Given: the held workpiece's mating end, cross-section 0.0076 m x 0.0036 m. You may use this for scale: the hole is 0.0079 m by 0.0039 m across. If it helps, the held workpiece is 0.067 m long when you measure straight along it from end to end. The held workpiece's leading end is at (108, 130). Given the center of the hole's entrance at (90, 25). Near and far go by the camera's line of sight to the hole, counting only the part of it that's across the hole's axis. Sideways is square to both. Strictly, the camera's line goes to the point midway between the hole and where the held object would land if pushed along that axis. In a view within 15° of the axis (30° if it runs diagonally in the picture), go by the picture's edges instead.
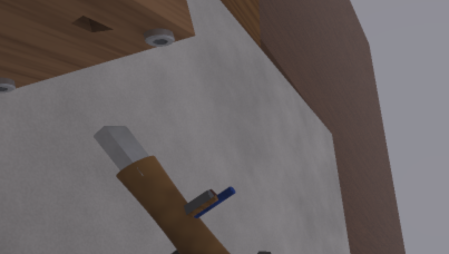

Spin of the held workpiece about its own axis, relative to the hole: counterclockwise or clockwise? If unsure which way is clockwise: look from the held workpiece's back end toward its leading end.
clockwise
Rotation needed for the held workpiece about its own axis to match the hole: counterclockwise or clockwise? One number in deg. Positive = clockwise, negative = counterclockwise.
-5
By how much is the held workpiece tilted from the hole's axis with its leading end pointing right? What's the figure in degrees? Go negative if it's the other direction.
-22
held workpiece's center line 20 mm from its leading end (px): (171, 211)
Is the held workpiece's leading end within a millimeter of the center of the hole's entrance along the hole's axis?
no
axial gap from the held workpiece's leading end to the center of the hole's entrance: 22 mm
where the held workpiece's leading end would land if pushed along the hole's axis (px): (82, 26)
